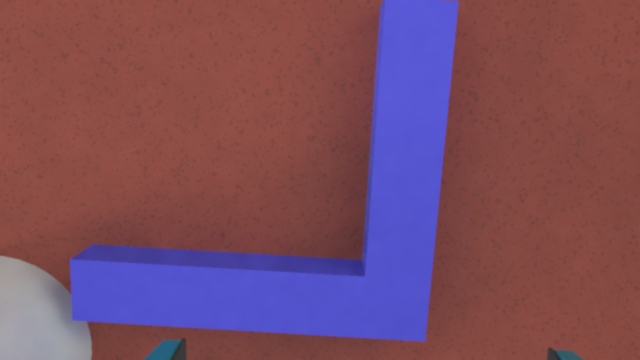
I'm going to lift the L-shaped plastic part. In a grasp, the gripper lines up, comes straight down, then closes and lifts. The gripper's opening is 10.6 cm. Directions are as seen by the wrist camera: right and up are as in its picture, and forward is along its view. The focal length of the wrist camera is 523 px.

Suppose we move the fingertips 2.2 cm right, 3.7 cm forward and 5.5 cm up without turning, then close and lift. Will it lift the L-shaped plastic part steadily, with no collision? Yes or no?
Yes
